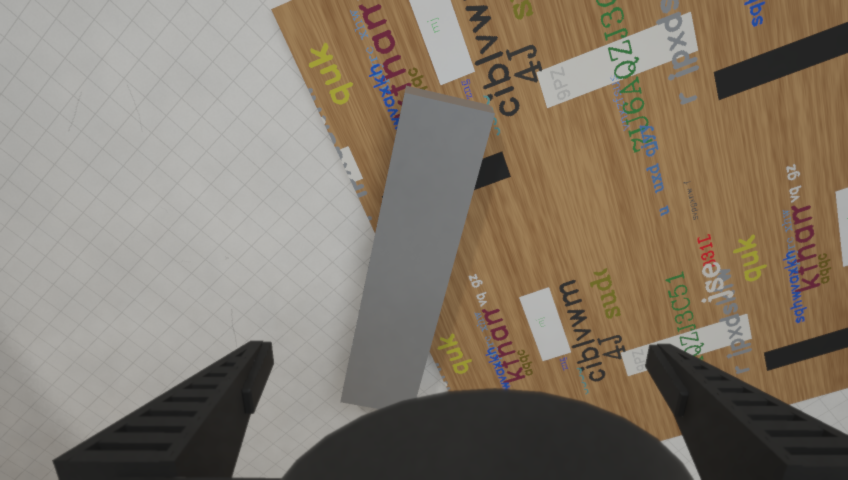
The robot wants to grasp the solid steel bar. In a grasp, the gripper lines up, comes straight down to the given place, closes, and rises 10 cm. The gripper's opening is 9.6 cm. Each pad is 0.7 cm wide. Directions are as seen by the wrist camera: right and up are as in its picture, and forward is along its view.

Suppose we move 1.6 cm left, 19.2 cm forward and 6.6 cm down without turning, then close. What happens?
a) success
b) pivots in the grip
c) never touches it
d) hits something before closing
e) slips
e

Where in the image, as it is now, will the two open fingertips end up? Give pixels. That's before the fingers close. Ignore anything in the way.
(332, 399) and (493, 400)

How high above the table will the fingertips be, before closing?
1.0 cm

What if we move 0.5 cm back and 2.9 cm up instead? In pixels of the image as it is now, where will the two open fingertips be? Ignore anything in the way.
(268, 237) and (653, 240)

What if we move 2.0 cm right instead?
(350, 352) and (723, 354)

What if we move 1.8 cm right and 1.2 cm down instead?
(343, 400) and (715, 403)

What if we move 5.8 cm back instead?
(174, 425) and (791, 429)

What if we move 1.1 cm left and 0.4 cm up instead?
(231, 337) and (603, 340)

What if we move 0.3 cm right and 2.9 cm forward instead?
(308, 333) and (618, 335)
